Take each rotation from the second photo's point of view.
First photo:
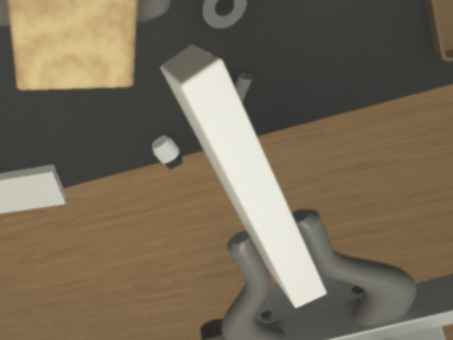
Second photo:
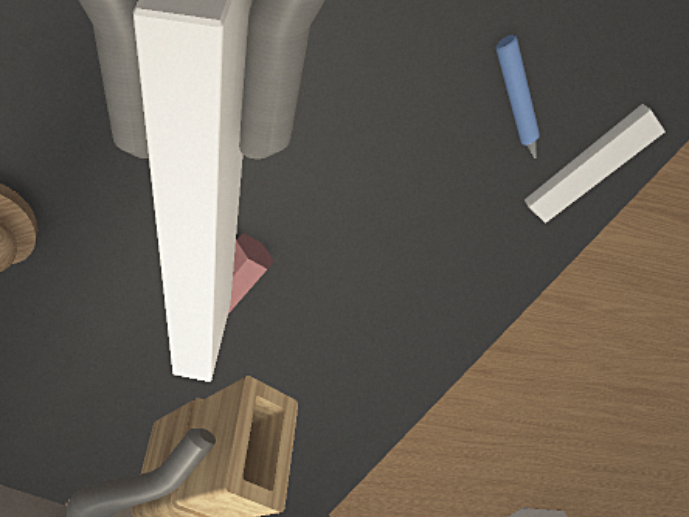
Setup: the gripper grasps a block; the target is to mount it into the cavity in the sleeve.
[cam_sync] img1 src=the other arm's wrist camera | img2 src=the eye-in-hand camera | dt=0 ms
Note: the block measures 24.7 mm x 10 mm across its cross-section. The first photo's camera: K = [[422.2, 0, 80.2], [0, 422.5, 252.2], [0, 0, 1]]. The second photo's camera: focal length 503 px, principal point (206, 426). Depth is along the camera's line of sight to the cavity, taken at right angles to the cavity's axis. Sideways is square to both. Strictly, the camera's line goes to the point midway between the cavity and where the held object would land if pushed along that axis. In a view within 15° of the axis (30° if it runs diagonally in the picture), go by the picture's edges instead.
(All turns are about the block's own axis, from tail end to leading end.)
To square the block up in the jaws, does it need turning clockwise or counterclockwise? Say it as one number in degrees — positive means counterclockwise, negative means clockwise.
13.0
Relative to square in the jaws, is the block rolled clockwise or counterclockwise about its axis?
Clockwise
